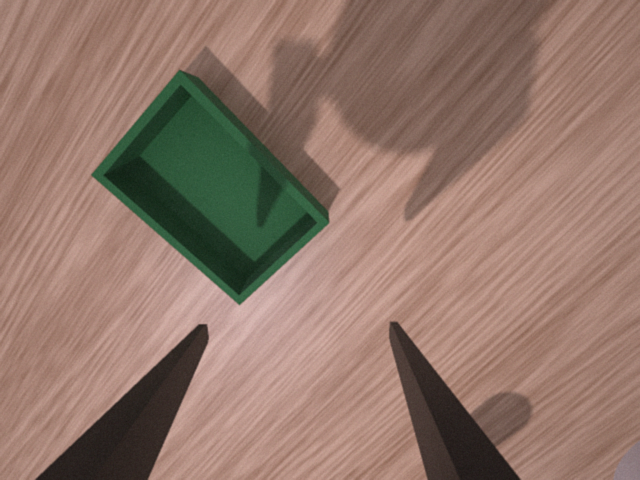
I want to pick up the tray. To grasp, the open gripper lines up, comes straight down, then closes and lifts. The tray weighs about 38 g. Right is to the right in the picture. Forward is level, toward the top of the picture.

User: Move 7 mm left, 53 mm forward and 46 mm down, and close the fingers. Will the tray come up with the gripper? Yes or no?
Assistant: Yes

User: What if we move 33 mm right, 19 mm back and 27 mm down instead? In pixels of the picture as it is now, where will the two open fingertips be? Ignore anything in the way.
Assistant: (296, 335) and (444, 333)

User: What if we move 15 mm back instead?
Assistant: (211, 362) and (387, 360)
